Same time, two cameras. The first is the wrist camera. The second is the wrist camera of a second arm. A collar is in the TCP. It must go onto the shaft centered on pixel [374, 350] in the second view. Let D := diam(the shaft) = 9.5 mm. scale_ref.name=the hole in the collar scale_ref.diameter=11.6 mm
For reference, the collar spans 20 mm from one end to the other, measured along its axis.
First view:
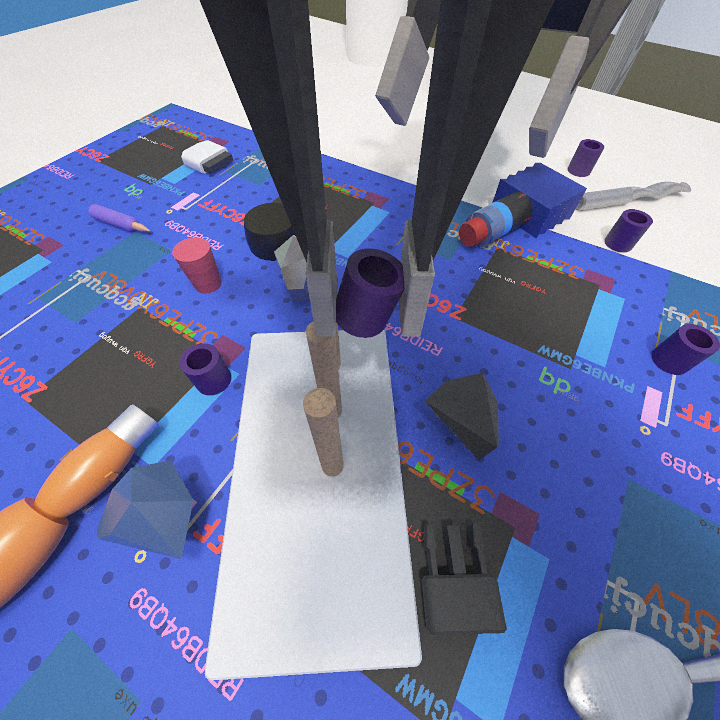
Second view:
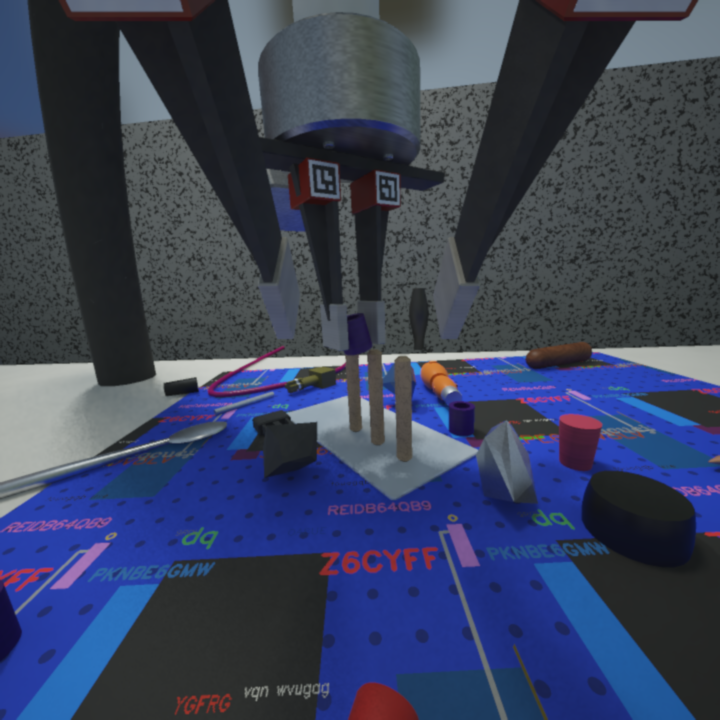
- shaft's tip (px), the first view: [319, 327]
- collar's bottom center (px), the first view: [359, 315]
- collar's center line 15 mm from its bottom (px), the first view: [373, 283]
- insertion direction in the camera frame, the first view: [0.00, 0.55, 0.84]
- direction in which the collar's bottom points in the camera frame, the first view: [-0.25, 0.51, 0.82]
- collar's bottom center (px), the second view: [358, 349]
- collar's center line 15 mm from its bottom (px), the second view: [351, 326]
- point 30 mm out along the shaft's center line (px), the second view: [372, 302]
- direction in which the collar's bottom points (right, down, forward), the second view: [0.27, 0.90, 0.34]
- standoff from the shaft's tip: 2.8 mm
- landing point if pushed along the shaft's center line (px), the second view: [358, 354]
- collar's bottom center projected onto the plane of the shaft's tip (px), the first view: [359, 321]
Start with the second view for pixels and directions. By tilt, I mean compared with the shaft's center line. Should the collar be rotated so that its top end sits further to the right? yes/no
yes
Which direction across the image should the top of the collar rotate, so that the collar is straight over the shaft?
Right
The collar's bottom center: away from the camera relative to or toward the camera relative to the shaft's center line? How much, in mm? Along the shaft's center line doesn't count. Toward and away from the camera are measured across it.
toward, 9.3 mm
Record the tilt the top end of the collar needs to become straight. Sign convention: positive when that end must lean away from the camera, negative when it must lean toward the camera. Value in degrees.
7.3°
